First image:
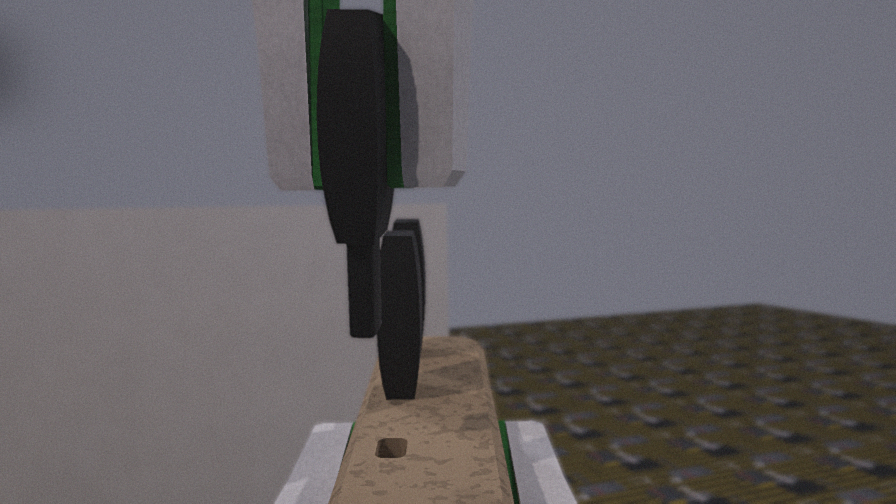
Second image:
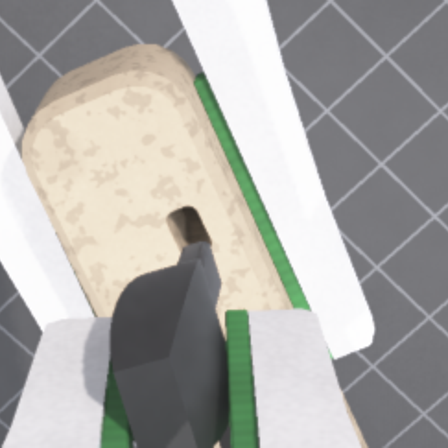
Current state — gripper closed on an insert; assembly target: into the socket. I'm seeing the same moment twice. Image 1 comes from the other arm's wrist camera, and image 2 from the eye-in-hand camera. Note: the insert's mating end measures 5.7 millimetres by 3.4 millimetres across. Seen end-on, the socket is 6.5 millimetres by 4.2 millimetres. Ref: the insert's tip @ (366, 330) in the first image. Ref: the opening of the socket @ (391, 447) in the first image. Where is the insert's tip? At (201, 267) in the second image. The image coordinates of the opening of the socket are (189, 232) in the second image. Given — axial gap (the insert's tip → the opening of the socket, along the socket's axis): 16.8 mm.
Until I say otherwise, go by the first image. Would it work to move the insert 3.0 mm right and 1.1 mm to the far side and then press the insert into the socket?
Not yet. Tilt the insert's rear end 7° to the far side, pivoting on its leading end. Turn it 7° counterclockwise, as seen from its rear end. Then make that move, and push it straight in.
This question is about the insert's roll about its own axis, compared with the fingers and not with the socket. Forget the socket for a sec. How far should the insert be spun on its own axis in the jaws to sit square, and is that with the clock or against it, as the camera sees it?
15 degrees with the clock
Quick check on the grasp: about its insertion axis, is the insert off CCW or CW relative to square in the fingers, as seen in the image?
CCW
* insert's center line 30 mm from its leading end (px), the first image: (358, 95)
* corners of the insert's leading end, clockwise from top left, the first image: (358, 322), (383, 323), (373, 339), (347, 338)
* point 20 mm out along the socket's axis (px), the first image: (388, 303)
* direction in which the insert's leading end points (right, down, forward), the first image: [0.00, 0.96, 0.26]
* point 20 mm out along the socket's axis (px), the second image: (182, 301)
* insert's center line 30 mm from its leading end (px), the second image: (170, 369)
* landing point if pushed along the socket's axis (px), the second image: (205, 212)
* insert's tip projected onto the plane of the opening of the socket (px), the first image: (369, 452)
